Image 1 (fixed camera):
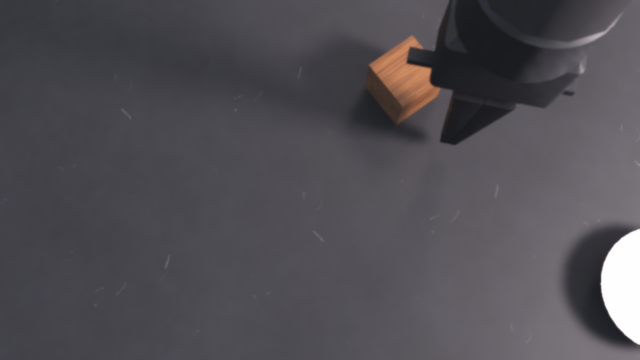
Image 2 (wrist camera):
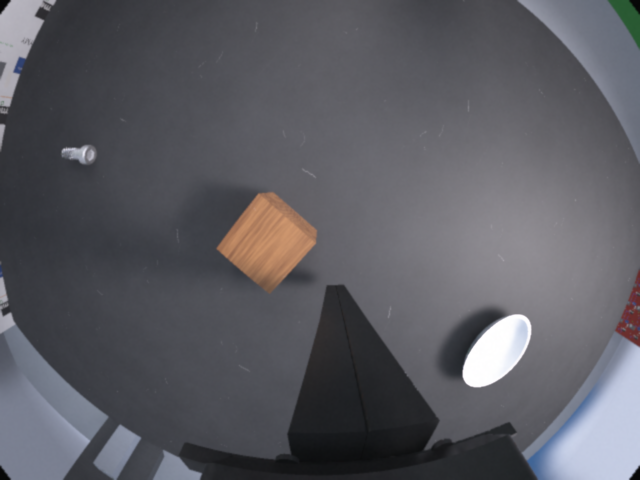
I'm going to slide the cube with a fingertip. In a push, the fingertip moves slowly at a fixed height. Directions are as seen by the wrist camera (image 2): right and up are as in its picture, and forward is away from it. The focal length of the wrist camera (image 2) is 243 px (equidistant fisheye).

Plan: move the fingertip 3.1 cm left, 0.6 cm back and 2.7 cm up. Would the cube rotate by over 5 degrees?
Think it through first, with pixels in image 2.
The push goes from (335, 289) to (288, 250).
In image 2, it goes mostly left.
The center of mass is at (270, 238).
The push's line passes through the center of mass.
Pushing left, through the center of mass, slides it with almost no turn.
Answer: No.

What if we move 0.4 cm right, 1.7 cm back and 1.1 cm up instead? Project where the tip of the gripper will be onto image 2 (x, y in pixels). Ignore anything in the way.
(343, 277)

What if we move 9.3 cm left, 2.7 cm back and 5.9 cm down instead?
(200, 374)

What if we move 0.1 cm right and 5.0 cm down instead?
(335, 355)

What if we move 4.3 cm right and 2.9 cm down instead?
(394, 326)
